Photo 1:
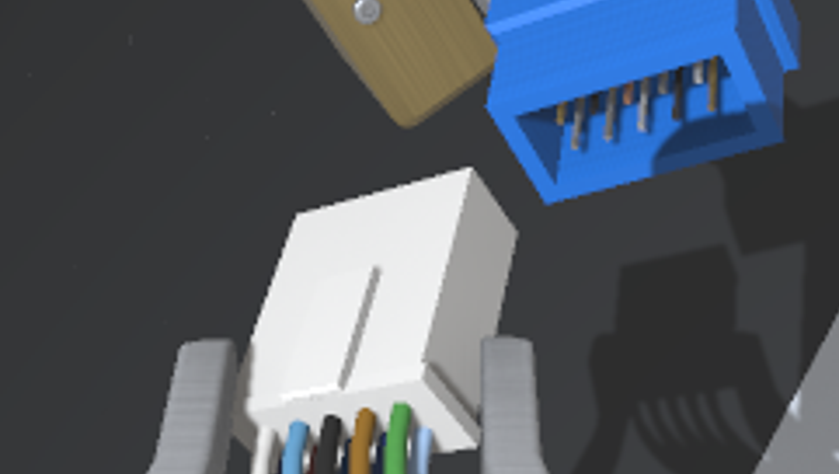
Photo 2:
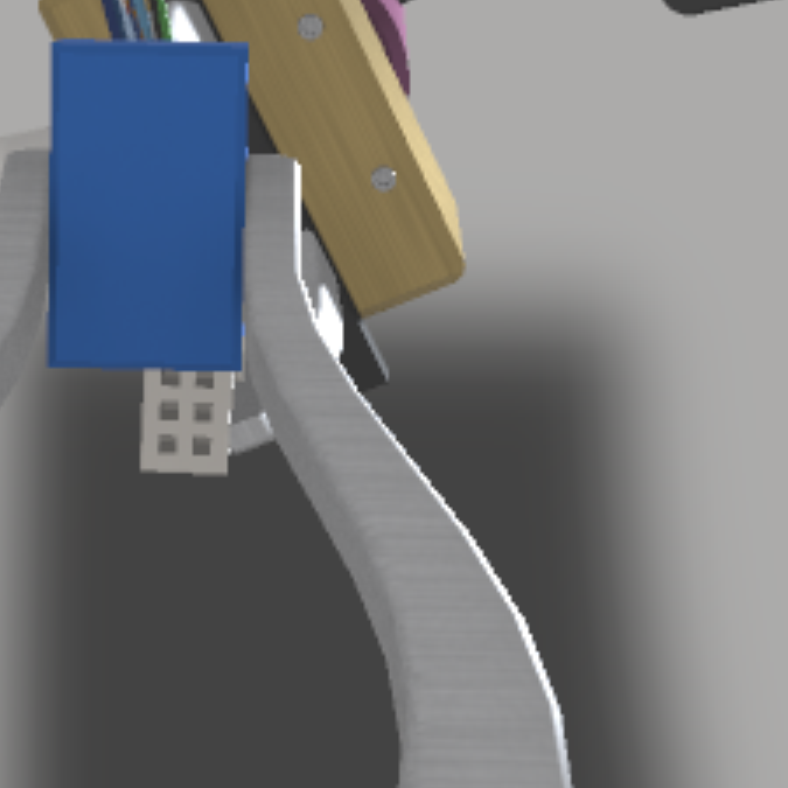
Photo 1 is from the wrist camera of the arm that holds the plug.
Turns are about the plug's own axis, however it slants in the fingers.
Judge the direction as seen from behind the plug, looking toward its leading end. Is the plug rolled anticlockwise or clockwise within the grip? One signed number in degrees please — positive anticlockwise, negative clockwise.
29
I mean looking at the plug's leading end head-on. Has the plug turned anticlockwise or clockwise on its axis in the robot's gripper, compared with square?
clockwise
